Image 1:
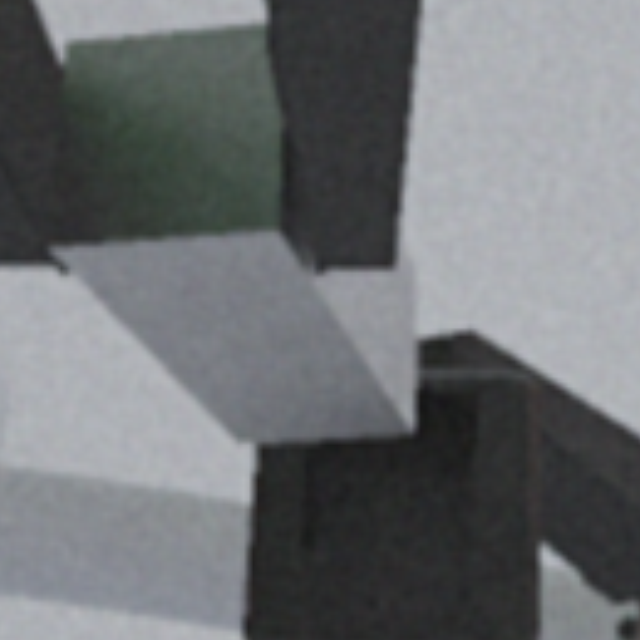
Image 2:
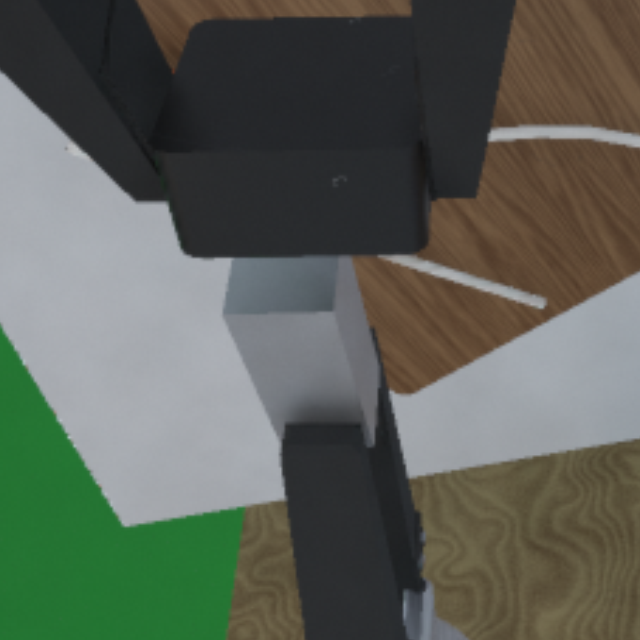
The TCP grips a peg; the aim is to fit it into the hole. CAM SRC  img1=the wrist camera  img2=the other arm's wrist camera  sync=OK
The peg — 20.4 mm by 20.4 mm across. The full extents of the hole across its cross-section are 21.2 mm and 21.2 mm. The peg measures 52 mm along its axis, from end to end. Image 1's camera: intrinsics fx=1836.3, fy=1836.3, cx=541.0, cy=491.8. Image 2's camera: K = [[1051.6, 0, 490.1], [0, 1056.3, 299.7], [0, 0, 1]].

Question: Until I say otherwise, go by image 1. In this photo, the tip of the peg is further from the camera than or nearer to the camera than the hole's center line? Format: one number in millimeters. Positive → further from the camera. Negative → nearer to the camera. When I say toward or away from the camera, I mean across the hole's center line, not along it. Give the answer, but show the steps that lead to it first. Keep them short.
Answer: Image 1: tip at (327, 354), hole at (390, 467)
Image 2: tip at (283, 268), hole at (287, 188)
Let g be the gap along the axis, d the offset away from image 1's camera, and s the offset to the right in image 1
s ≈ -4.6 mm
In image 1 it looks 13.9 mm out along the axis: 0.36 g + 0.93 d + 0.03 s = 13.9
In image 2 it looks 14.5 mm out along the axis: 0.79 g - 0.27 d + 0.54 s = 14.5
Solving: g = 23.5 mm, d = 6.0 mm
Answer: 6.0

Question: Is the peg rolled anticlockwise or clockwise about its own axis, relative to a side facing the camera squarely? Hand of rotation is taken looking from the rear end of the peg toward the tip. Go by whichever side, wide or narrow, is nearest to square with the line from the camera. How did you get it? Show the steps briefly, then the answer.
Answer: Across its tip, its midline runs from (241, 360) to (415, 348)
Square to the camera, that would run from (254, 406) to (400, 302)
So it's rolled about 34° clockwise
Answer: Clockwise

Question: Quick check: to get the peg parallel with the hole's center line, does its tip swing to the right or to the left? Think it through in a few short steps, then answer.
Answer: Tip at (327, 354)
50 mm back along its center line: (176, 144)
If it were straight, that would be at (274, 120)
The difference has a component of 100.5 px to the left
At about 11.46 px/mm, that's 100.5 / 11.46 = 8.8 mm
Its rear end leans asin(8.8 / 50) = 10° that way, so its tip points to the right
Answer: Left

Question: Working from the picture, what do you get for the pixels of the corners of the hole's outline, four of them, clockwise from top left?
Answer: (309, 388), (477, 390), (473, 550), (300, 547)

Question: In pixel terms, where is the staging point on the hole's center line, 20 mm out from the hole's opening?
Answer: (379, 406)

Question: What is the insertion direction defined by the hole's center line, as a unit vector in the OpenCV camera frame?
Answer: [-0.02, 0.34, 0.94]

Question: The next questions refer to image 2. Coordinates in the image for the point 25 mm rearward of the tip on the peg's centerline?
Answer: (309, 342)

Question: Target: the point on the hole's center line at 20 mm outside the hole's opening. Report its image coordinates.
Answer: (303, 275)

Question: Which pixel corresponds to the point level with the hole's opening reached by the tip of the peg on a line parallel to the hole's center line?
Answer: (263, 166)

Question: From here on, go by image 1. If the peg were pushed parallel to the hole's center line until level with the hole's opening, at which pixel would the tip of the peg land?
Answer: (345, 431)
